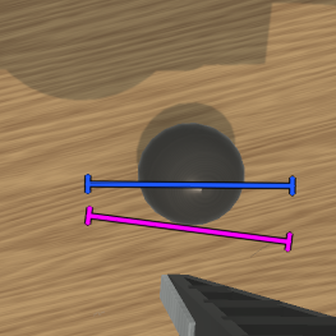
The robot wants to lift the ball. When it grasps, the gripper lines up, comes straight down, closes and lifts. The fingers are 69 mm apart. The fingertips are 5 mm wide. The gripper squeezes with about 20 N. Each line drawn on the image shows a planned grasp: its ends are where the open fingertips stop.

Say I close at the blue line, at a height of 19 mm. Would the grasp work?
Yes.
